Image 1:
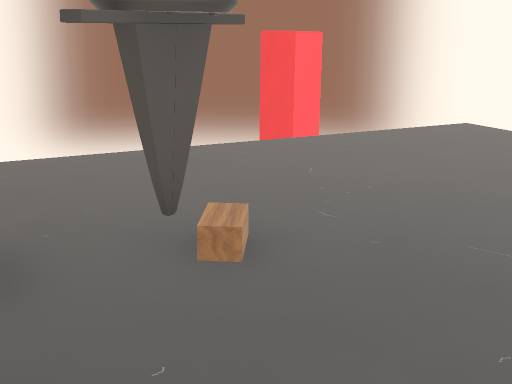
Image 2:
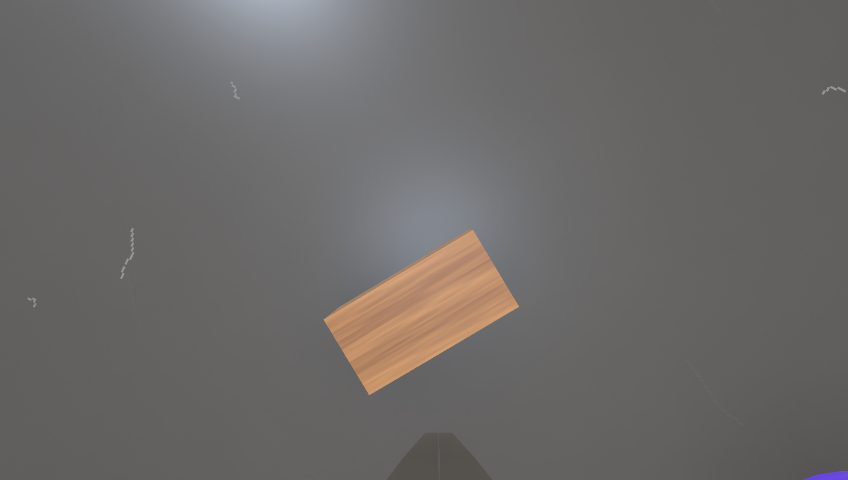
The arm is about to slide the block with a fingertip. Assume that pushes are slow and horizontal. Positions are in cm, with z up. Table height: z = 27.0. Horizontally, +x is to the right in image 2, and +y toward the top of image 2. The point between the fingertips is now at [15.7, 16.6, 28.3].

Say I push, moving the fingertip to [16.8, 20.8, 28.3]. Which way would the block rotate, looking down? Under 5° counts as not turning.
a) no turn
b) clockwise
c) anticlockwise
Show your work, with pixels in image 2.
The push goes from [438, 438] to [480, 286].
In image 2, it goes mostly up.
The center of mass is at [421, 306].
The push's line passes right of the center of mass.
Pushing up, right of the center of mass, turns it counterclockwise.
Answer: c
